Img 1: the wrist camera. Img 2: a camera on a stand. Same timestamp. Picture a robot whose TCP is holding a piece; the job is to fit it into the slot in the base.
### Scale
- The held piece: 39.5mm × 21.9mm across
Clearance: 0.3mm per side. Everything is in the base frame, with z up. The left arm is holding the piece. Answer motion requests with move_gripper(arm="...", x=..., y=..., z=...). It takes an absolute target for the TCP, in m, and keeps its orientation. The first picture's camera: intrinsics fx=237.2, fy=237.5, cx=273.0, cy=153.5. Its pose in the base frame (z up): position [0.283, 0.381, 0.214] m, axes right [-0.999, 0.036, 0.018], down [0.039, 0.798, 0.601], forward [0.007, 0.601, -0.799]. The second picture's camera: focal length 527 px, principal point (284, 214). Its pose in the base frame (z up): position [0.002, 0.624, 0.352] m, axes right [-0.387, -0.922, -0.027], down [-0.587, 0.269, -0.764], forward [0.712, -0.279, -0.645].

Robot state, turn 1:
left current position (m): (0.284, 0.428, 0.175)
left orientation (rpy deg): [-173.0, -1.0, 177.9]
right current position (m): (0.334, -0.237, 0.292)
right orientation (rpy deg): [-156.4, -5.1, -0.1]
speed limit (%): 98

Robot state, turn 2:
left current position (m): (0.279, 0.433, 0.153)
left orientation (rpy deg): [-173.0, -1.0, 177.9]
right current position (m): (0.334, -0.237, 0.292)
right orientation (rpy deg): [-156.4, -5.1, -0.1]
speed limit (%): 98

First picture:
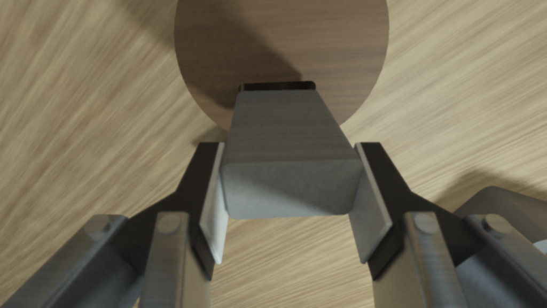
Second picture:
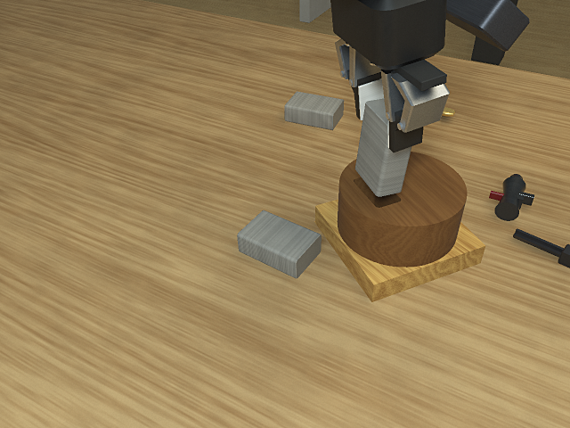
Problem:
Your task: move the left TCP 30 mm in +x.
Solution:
move_gripper(arm="left", x=0.309, y=0.433, z=0.153)
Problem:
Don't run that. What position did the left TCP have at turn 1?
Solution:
(0.284, 0.428, 0.175)
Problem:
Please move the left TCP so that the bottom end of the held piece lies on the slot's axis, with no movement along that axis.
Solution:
move_gripper(arm="left", x=0.279, y=0.433, z=0.153)
